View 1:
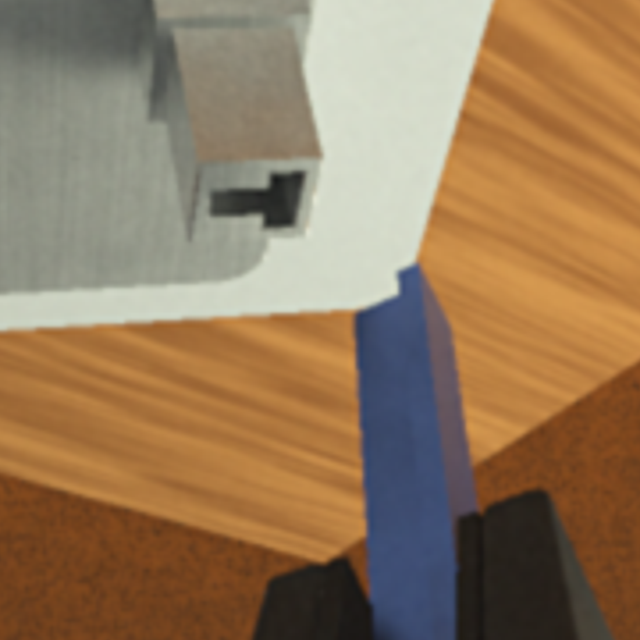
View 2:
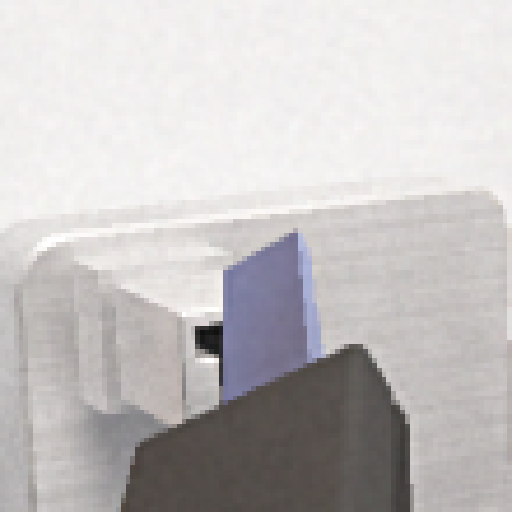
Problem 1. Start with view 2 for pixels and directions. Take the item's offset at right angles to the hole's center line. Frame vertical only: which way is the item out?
Toward the top

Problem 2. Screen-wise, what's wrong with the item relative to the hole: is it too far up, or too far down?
It's too far up on the screen.

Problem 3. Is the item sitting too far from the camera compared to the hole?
No

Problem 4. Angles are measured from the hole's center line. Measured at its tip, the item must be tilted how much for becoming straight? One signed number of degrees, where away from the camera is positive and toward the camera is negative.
-17°

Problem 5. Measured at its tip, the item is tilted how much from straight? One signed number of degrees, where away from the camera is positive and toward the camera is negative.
+17°

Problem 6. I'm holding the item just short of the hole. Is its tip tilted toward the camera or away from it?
Away from the camera.

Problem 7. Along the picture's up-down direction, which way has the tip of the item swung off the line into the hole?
Upward

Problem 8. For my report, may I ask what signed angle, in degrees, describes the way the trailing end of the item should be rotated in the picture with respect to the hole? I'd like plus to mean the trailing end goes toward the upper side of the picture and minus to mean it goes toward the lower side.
+22°

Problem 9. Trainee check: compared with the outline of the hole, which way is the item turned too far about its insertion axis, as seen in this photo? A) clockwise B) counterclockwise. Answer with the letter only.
B

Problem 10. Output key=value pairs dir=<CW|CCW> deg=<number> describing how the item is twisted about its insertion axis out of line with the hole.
dir=CCW deg=31

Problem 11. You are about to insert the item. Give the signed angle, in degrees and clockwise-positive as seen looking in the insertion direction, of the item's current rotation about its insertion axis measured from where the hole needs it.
-31°
